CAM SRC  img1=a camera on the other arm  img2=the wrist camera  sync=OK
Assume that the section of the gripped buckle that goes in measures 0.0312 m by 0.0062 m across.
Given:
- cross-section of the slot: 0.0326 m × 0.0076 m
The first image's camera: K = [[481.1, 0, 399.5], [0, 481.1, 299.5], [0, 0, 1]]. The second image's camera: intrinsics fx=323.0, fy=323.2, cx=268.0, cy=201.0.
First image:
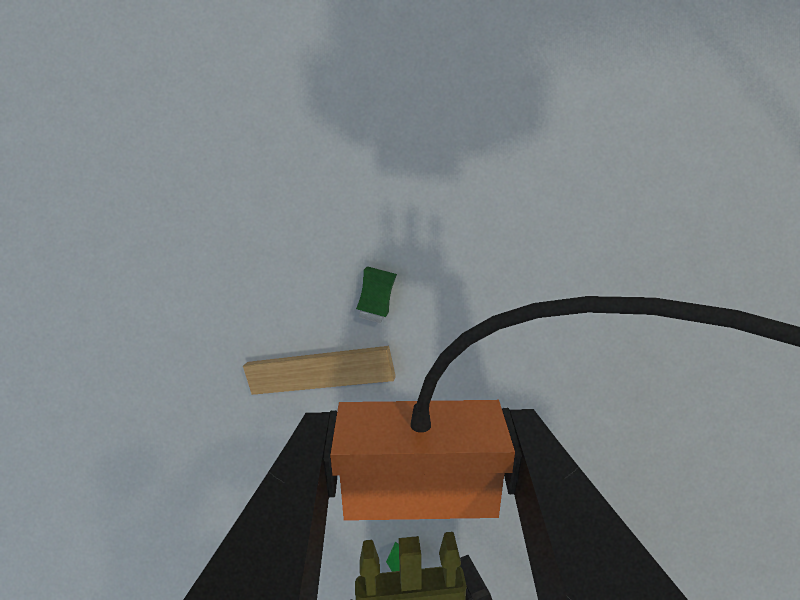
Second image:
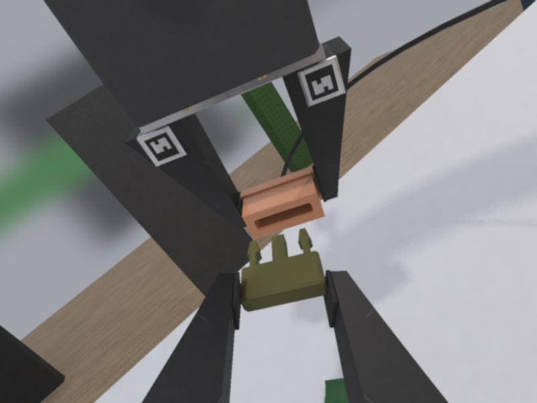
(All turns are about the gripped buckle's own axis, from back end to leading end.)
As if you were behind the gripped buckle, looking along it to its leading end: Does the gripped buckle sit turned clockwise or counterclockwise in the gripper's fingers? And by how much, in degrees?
16° counterclockwise
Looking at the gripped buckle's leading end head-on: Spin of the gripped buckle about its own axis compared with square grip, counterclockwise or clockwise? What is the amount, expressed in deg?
16° clockwise
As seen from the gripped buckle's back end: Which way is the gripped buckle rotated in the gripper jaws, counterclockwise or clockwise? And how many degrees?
16° counterclockwise
